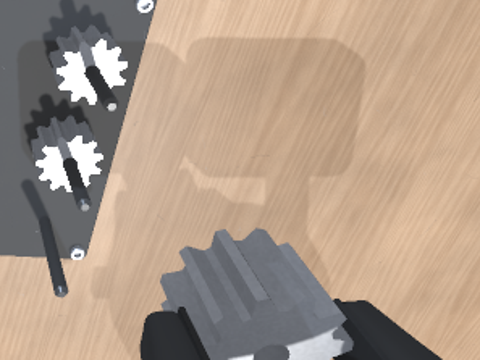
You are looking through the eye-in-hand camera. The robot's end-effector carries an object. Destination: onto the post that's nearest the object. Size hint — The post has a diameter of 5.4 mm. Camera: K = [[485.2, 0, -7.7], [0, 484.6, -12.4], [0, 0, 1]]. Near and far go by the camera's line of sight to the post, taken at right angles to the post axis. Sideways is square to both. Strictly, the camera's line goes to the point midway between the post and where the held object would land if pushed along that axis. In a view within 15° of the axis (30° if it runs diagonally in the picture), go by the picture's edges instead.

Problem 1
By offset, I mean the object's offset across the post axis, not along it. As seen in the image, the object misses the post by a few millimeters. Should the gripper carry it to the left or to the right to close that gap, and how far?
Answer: To the left, 2.5 mm
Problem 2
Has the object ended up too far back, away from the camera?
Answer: No
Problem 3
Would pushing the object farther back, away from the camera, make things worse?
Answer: No
